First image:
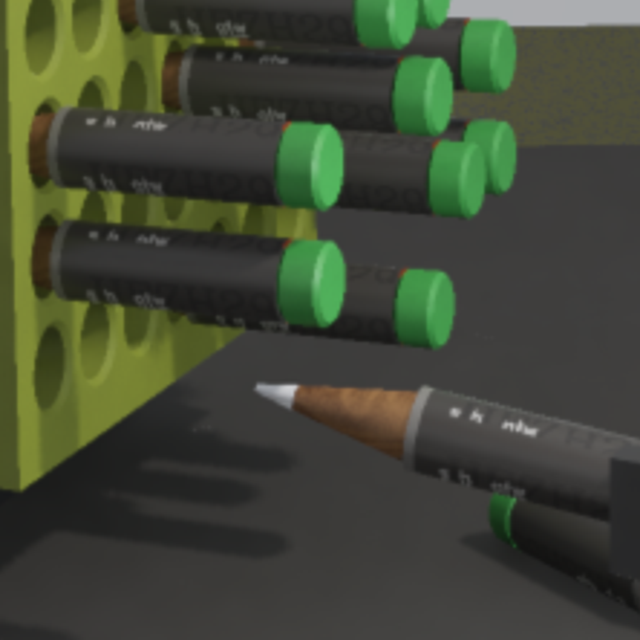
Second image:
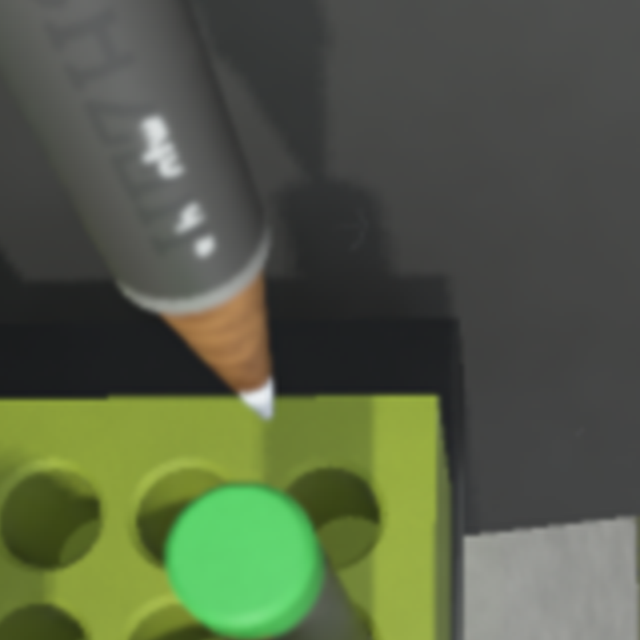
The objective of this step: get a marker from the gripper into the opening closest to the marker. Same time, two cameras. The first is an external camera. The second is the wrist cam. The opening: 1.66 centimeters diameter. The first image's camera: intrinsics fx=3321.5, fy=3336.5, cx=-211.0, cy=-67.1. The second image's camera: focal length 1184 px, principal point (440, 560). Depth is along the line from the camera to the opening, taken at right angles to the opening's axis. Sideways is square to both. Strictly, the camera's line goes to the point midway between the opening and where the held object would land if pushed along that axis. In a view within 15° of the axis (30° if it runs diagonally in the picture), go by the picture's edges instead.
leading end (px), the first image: (256, 388)
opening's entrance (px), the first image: (53, 368)
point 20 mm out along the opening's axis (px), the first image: (147, 379)
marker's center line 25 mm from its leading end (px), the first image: (383, 420)
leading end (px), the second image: (266, 412)
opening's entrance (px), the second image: (326, 513)
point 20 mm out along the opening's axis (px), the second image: (305, 470)
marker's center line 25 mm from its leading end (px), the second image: (208, 286)
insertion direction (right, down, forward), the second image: [0.05, 0.27, 0.96]
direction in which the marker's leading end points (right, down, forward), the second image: [0.11, 0.41, 0.91]
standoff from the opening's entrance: 0.0420 m
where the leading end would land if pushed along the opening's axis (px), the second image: (318, 515)
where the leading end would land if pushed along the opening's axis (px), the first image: (56, 365)

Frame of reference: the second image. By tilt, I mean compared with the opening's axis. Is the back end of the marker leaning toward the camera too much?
No

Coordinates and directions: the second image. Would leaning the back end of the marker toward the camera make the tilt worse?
No
